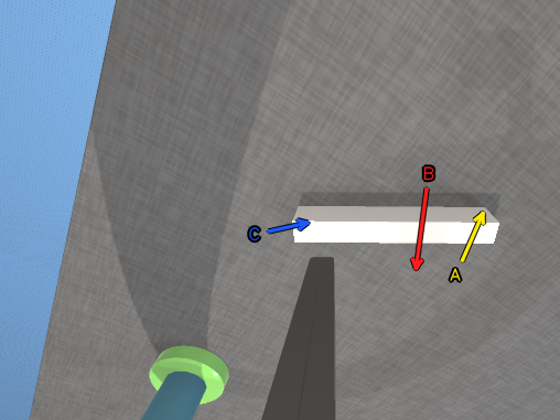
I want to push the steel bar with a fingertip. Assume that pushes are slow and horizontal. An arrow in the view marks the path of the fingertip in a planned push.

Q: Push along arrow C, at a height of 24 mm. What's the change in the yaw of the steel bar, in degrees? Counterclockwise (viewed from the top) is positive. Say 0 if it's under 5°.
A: 0
